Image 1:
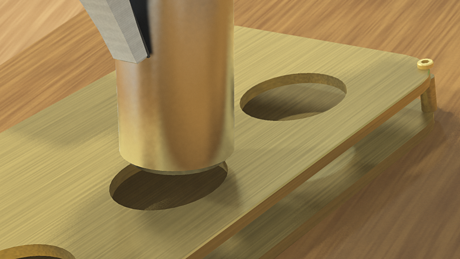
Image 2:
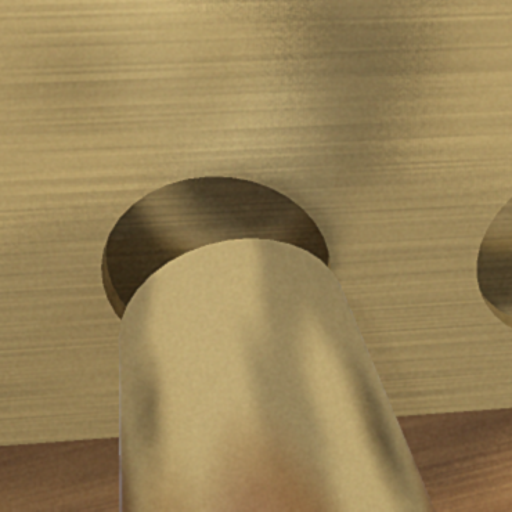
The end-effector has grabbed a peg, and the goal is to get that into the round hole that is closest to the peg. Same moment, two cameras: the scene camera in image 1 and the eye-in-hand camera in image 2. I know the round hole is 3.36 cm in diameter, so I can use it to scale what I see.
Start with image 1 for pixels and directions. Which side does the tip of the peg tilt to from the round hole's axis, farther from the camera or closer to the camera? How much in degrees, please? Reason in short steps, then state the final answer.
Tip at (177, 154)
30 mm back along its center line: (174, 50)
If it were straight, that would be at (156, 54)
The difference has a component of 2.5 px farther from the camera
At about 1.4 px/mm, that's 2.5 / 1.4 = 1.8 mm
Its tail end leans asin(1.8 / 30) = 3° that way, so its tip points closer to the camera
=> 3° closer
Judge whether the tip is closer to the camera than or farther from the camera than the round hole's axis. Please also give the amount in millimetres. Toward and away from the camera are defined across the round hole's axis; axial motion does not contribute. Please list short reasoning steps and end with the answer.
Image 1: tip at (177, 154), round hole at (168, 178)
Image 2: tip at (234, 321), round hole at (218, 276)
Let g be the gap along the axis, d the offset away from image 1's camera, and s the offset to the right in image 1
s ≈ 3.7 mm
In image 1 it looks 5.9 mm out along the axis: 0.88 g + 0.47 d = 5.9
In image 2 it looks 6.2 mm out along the axis: 0.59 g - 0.69 d + 0.42 s = 6.2
Solving: g = 7.1 mm, d = -0.7 mm
=> 0.7 mm closer
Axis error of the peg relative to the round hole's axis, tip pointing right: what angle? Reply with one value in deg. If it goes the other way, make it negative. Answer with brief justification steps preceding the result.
Tip at (177, 154)
30 mm back along its center line: (174, 50)
If it were straight, that would be at (156, 54)
The difference has a component of 18.9 px right
At about 3.79 px/mm, that's 18.9 / 3.79 = 5.0 mm
Its tail end leans asin(5.0 / 30) = 10° that way, so its tip points left
=> -10
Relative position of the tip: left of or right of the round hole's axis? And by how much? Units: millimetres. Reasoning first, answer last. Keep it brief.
Tip at (177, 154), round hole at (168, 178)
Gap along the axis ≈ 7.0 mm
Pushed straight in, it lands at (181, 176)
Its miss has a component of 13.4 px right
Scale that way ≈ 3.6 px/mm
Offset = 13.4 / 3.6 = 3.7 mm
=> 3.7 mm right
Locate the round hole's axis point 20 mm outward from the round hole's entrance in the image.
(154, 114)
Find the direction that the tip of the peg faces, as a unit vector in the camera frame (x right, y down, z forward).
[0.00, 0.93, 0.37]
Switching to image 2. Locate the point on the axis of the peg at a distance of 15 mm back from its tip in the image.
(252, 404)
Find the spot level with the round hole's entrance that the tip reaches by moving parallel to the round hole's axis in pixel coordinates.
(236, 290)
